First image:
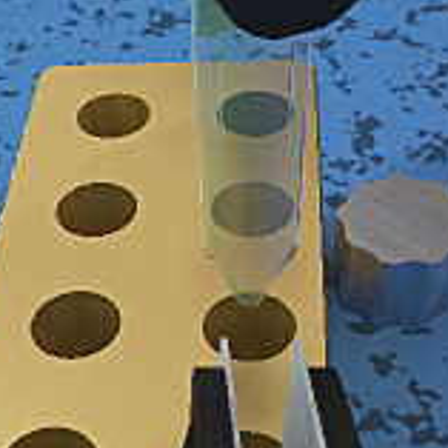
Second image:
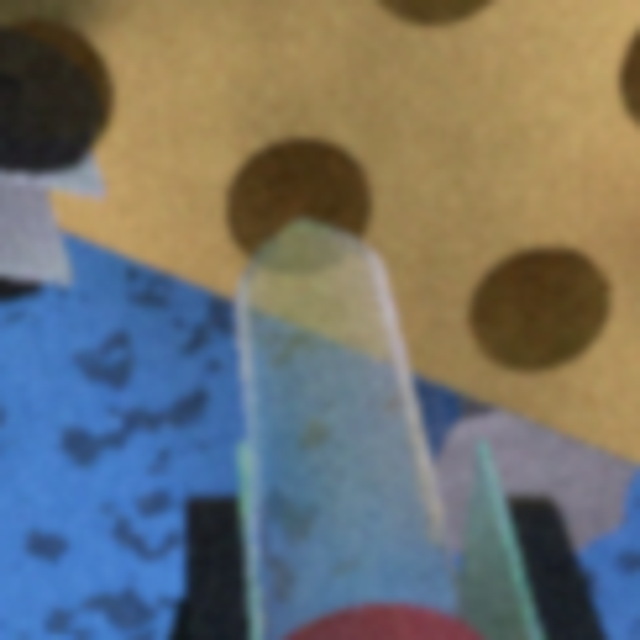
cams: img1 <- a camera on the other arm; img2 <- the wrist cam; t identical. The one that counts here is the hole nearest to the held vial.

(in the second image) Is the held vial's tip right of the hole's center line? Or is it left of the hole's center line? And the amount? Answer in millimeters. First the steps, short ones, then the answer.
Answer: Tip at (302, 236), hole at (298, 208)
Gap along the axis ≈ 7.2 mm
Pushed straight in, it lands at (298, 209)
Its miss has a component of 0.8 px left
Scale that way ≈ 8.52 px/mm
Offset = 0.8 / 8.52 = 0.1 mm
Answer: left, 0.1 mm

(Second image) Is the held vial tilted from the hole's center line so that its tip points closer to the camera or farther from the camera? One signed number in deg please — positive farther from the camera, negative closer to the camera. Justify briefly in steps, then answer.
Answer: If it were straight, the held vial would be seen about 27° from end-on
It's seen about 27° from end-on
Its tail end leans 27 - 27 = 0°
Answer: 0

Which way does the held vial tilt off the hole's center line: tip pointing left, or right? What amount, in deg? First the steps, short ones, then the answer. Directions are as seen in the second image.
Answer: Tip at (302, 236)
50 mm back along its center line: (341, 485)
If it were straight, that would be at (341, 487)
The difference has a component of 0.5 px right
At about 11.06 px/mm, that's 0.5 / 11.06 = 0.0 mm
Its tail end leans asin(0.0 / 50) = 0° that way
Answer: 0°
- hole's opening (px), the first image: (249, 325)
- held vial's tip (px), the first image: (250, 299)
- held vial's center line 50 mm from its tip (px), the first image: (251, 48)
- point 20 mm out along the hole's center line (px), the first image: (250, 246)
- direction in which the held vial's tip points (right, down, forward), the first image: [0.09, 0.61, 0.79]
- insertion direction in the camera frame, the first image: [0.08, 0.61, 0.79]
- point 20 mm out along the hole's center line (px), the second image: (311, 289)
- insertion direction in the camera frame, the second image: [0.00, -0.61, 0.80]
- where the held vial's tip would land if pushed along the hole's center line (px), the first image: (250, 325)
